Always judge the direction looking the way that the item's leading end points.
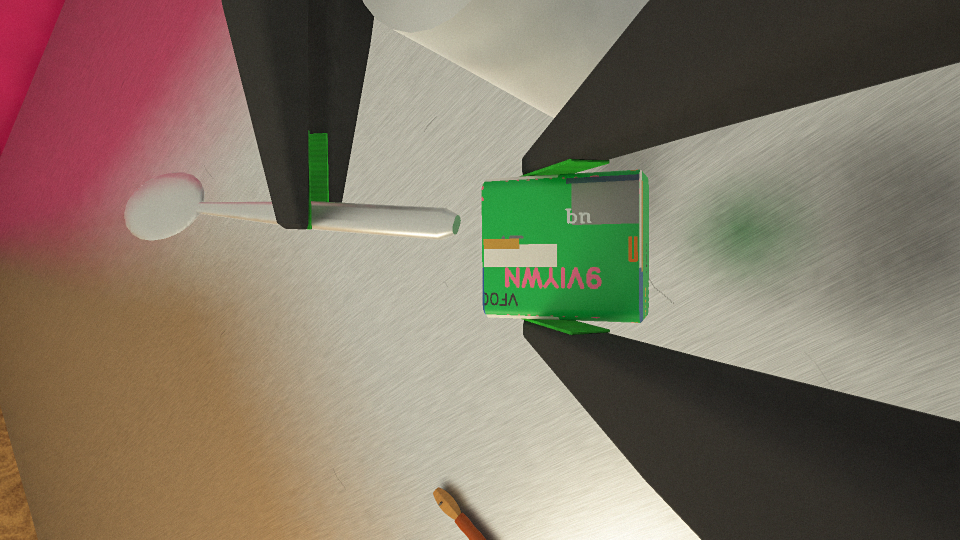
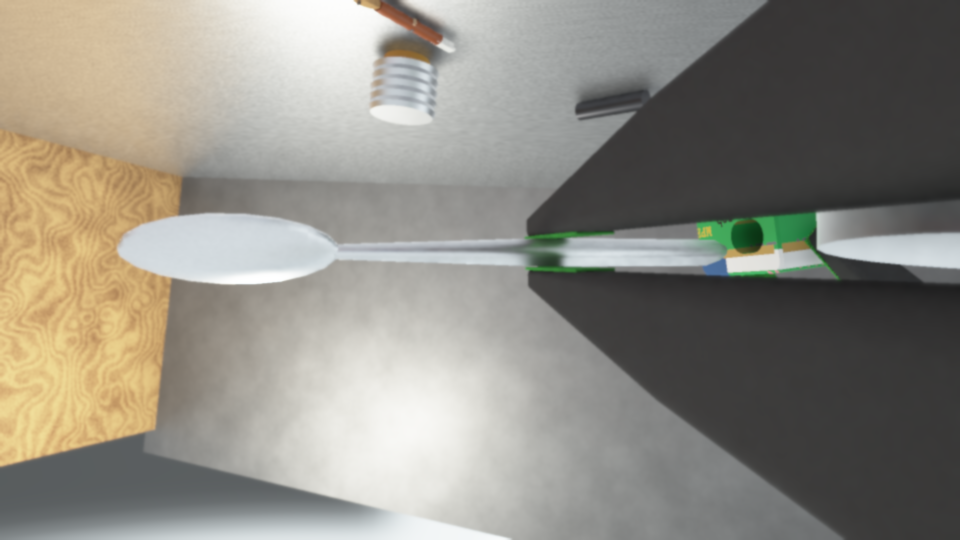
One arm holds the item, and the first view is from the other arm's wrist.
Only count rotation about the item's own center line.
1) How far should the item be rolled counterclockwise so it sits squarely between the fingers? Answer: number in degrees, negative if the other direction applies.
-28

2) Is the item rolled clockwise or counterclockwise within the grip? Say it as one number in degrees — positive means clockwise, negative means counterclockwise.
-28

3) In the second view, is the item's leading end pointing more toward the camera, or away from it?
away
